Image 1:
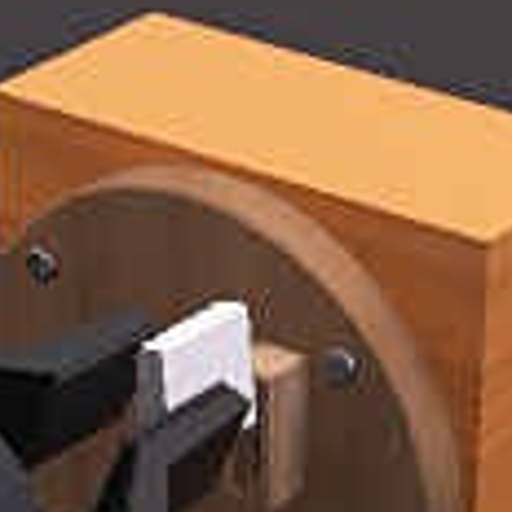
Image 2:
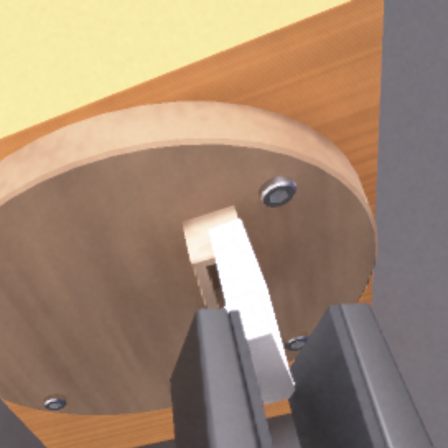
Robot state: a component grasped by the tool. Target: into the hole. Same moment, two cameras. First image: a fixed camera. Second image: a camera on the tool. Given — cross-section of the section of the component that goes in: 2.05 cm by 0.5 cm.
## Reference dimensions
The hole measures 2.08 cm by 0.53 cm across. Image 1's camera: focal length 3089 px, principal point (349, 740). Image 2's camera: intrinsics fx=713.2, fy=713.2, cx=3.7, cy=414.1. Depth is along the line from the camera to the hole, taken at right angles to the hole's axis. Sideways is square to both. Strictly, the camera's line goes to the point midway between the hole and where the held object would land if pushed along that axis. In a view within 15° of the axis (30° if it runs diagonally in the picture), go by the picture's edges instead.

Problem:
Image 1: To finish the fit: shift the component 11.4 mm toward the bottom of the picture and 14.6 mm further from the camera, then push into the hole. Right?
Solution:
No. Roll the component 6° clockwise, as seen from its rear end. Then make that move, and guide it straight in.
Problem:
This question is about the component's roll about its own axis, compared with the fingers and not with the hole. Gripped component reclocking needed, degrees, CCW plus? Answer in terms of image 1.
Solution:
-29°
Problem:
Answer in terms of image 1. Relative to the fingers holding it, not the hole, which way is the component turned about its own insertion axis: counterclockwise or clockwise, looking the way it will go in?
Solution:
Counterclockwise
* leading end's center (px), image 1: (240, 361)
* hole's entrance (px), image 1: (247, 437)
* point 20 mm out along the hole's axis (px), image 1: (175, 484)
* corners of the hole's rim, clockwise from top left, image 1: (234, 378), (260, 387), (259, 495), (234, 486)
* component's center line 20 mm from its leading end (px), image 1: (165, 404)
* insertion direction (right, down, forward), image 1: [0.57, -0.45, 0.68]
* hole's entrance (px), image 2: (227, 292)
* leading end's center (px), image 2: (239, 259)
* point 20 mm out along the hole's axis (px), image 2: (249, 378)
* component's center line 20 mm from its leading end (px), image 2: (264, 356)
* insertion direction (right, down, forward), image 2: [-0.05, -0.88, 0.46]
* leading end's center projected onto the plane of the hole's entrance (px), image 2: (231, 231)
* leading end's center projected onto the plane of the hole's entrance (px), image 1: (263, 346)
